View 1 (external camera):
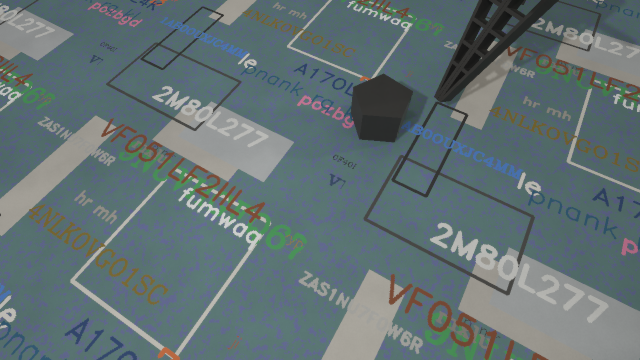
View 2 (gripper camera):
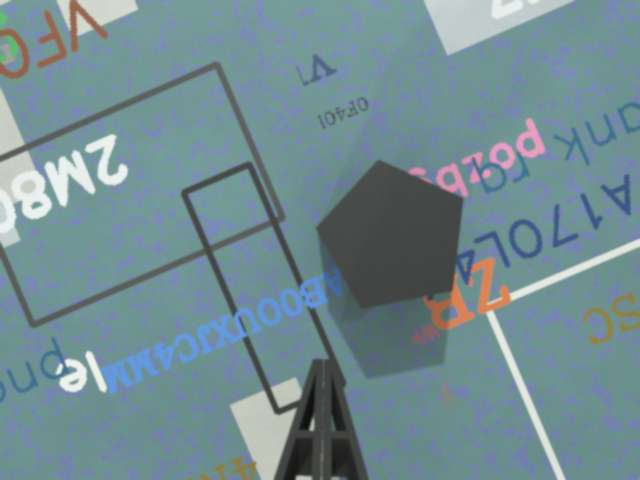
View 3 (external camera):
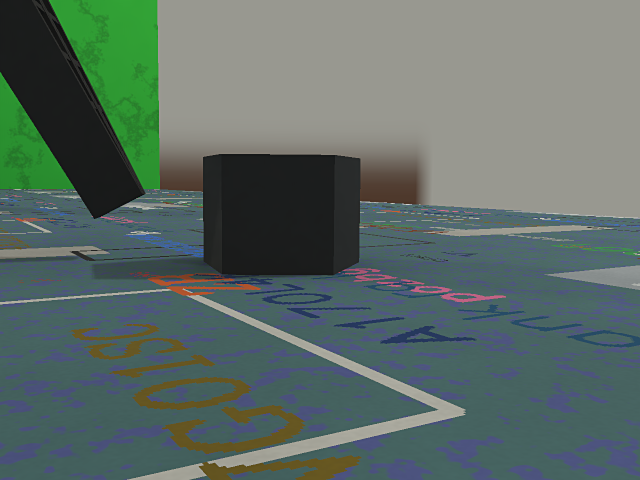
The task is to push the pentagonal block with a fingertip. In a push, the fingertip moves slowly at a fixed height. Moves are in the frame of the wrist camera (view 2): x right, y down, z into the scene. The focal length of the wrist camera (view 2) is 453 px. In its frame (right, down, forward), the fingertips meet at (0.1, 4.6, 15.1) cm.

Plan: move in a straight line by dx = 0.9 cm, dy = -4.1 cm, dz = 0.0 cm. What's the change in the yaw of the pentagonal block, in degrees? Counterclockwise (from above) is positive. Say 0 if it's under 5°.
-10
